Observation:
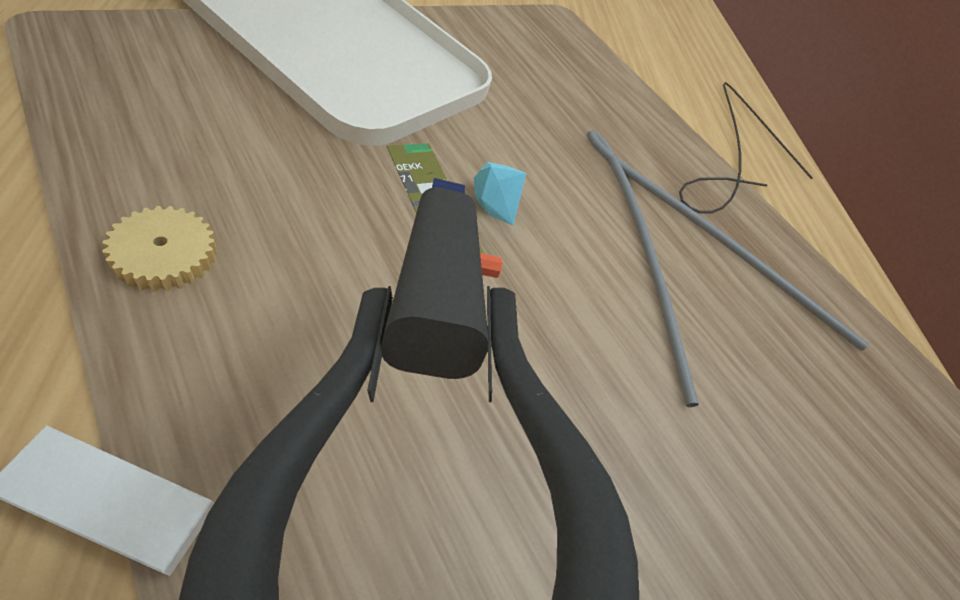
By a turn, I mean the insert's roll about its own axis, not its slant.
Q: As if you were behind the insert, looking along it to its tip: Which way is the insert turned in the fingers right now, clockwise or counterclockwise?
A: clockwise
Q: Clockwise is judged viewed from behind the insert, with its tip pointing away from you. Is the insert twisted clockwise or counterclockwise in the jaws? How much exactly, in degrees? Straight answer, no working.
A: clockwise, 15.4 degrees
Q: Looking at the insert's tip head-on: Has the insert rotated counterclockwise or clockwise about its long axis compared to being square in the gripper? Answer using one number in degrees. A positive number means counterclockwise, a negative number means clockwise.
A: +15.4
